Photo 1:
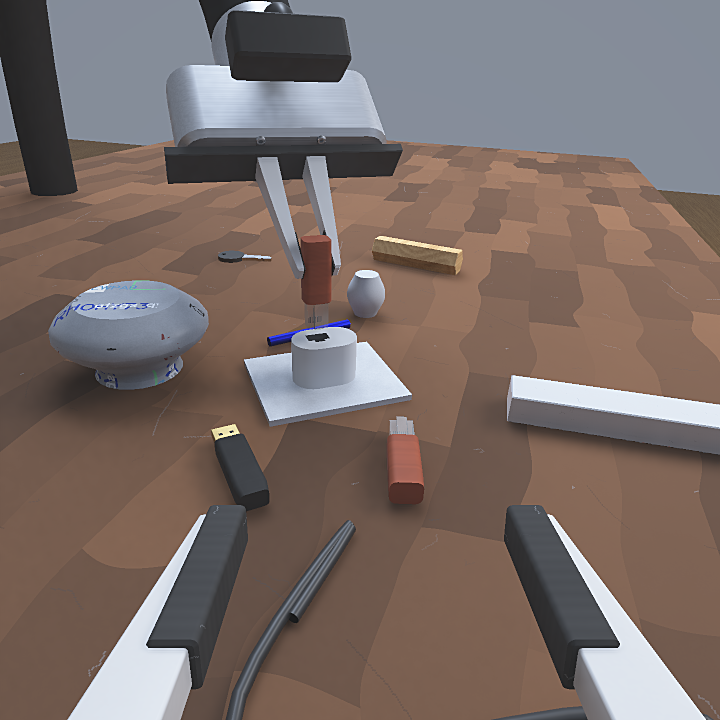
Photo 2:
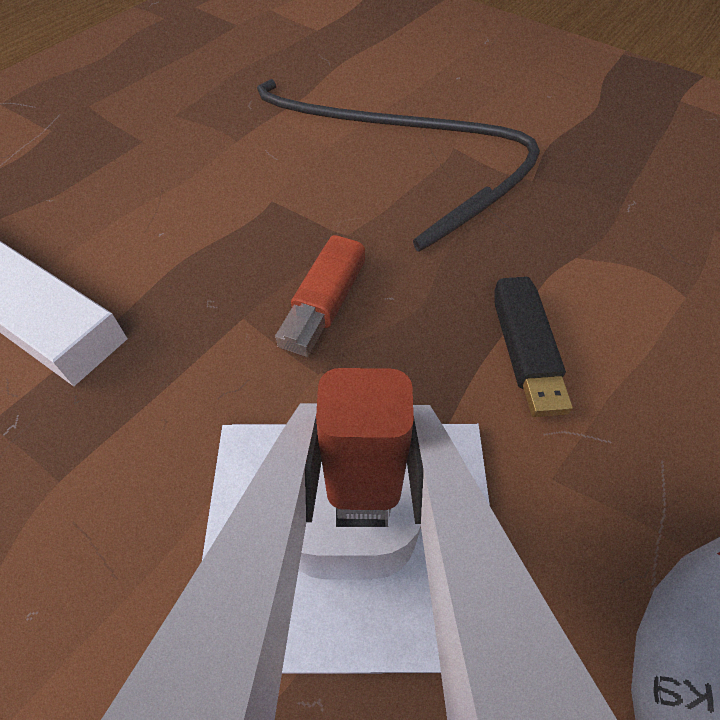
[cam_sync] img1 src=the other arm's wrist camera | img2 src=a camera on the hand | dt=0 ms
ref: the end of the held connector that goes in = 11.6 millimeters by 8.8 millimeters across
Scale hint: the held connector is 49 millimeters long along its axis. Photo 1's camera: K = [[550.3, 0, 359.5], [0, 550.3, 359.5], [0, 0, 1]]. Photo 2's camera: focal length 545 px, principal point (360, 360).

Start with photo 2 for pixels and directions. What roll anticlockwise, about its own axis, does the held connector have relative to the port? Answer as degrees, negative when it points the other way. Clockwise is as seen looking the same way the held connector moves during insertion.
-1.1

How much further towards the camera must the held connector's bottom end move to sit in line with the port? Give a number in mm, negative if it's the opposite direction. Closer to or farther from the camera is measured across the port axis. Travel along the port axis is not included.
-0.7

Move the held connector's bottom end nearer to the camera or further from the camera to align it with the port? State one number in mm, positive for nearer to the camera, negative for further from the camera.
-0.7

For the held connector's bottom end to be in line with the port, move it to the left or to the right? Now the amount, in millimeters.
Left, 0.4 mm
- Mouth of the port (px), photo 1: (317, 336)
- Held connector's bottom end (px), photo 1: (316, 325)
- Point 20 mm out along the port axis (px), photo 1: (317, 304)
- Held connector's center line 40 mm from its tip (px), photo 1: (316, 255)
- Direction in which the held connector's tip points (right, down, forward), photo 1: [-0.03, 0.88, 0.48]
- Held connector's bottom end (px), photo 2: (363, 504)
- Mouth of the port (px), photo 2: (361, 511)
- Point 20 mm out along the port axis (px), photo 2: (362, 480)
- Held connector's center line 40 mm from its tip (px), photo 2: (364, 427)
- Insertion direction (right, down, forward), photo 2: [0.00, 0.55, 0.83]
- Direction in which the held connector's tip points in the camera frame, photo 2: [0.00, 0.55, 0.84]
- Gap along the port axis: 6.8 mm
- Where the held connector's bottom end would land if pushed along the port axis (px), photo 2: (363, 514)
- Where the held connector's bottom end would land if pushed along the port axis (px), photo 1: (316, 336)

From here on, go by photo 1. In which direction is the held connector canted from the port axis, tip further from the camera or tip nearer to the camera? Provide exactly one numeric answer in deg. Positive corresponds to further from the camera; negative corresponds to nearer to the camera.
-0.5

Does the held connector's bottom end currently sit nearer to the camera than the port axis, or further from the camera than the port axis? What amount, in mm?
Further, 0.5 mm

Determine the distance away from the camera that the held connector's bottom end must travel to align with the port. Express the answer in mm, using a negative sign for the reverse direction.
-0.5
